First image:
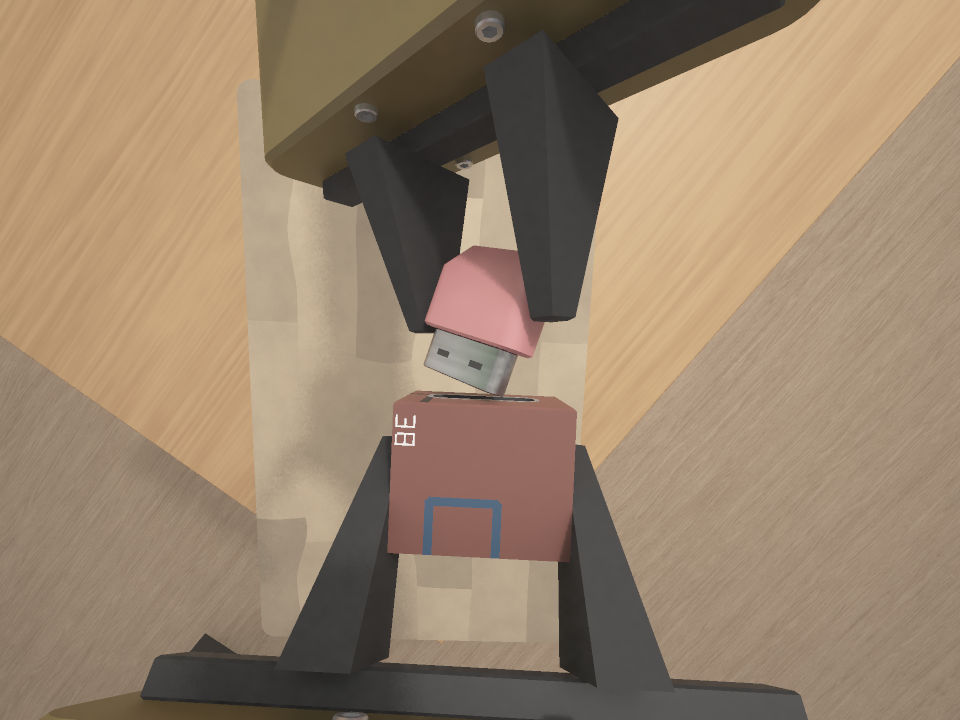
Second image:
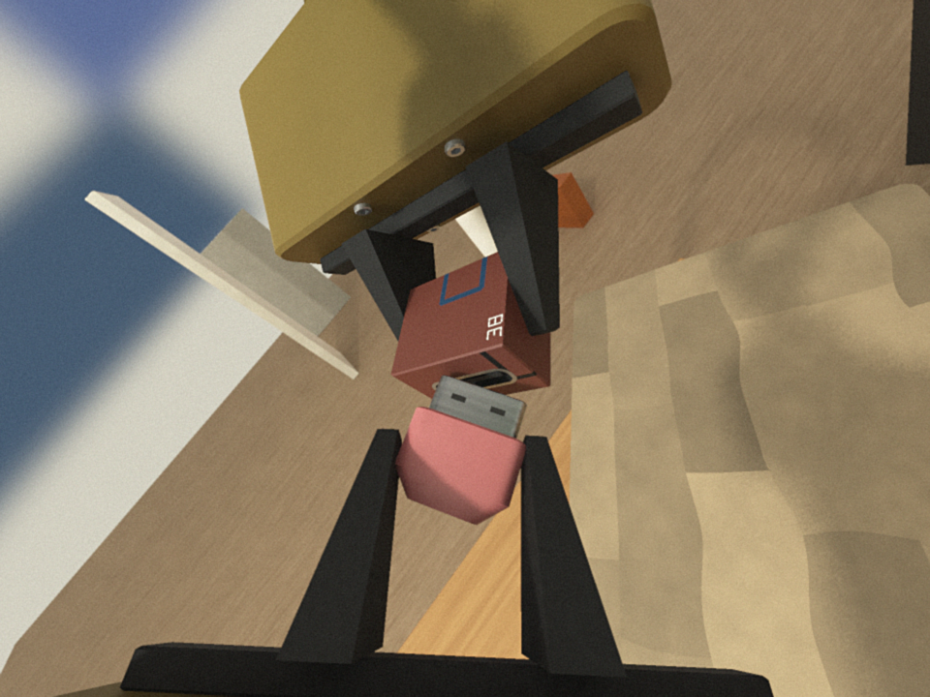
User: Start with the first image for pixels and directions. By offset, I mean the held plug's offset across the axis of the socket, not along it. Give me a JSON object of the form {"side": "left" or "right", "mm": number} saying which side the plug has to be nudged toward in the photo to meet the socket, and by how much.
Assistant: {"side": "right", "mm": 5.3}
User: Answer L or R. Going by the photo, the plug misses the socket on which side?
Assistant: L
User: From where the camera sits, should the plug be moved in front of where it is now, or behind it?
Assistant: behind
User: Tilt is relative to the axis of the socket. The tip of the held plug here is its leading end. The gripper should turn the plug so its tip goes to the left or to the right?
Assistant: So the tip goes to the right.
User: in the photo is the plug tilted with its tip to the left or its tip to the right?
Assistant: left
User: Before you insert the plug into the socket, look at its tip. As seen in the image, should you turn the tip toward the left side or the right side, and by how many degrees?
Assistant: The right side, 17 degrees
